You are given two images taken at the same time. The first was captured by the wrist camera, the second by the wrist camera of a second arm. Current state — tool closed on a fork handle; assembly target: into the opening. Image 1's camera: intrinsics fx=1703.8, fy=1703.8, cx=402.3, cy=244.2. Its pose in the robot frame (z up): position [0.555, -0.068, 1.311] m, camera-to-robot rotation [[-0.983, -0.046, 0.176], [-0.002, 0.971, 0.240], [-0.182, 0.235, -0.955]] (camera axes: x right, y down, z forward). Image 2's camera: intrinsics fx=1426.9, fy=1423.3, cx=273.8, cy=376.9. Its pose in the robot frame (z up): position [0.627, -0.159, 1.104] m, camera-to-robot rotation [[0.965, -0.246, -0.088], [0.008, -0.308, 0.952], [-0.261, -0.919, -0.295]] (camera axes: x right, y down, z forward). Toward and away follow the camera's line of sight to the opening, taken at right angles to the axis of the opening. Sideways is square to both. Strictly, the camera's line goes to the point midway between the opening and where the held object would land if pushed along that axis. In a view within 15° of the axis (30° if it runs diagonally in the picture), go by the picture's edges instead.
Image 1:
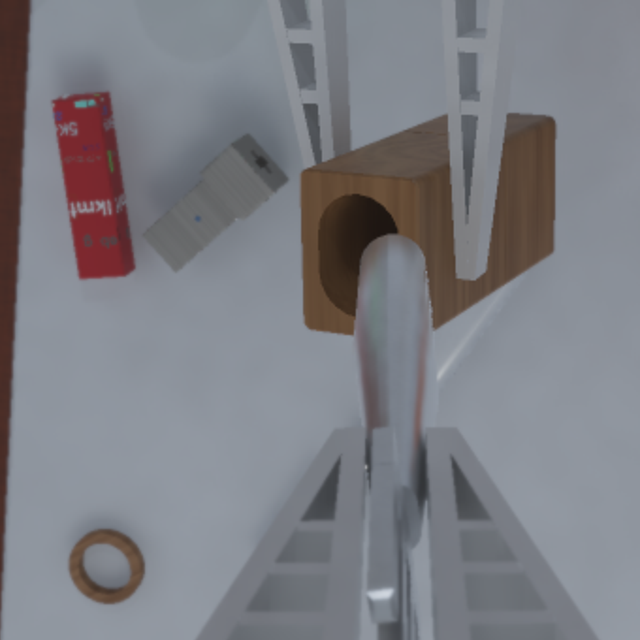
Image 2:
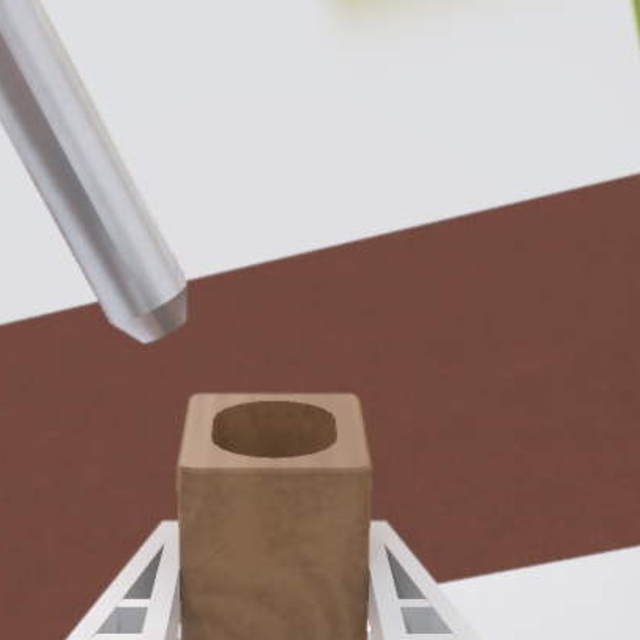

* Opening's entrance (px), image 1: (358, 256)
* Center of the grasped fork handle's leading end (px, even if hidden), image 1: (395, 279)
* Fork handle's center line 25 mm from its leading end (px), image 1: (395, 321)
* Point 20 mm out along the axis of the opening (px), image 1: (298, 287)
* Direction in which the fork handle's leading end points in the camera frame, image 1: [-0.01, -0.21, 0.98]
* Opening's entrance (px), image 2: (274, 427)
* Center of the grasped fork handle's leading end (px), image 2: (163, 325)
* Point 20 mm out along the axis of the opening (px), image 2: (274, 263)
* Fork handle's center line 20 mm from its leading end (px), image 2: (80, 172)
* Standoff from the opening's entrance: 12.8 mm
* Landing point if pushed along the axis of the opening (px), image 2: (165, 430)
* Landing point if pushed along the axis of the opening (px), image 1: (430, 259)
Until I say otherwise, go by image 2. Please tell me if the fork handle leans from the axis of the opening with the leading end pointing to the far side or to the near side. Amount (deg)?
Far side, 1 degree
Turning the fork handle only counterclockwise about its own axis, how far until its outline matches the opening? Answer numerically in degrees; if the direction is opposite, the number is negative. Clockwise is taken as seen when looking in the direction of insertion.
-8
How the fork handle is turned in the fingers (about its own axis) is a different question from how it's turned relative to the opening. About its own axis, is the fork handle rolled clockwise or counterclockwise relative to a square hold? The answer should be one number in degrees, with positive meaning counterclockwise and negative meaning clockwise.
8
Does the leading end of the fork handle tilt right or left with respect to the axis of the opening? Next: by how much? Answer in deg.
Right, 26 degrees
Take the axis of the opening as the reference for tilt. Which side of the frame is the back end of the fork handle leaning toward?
Left
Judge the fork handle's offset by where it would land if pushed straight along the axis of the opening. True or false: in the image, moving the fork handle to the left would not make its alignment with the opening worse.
False
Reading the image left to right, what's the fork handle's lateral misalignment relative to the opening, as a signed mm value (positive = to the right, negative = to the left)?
-12.9 mm
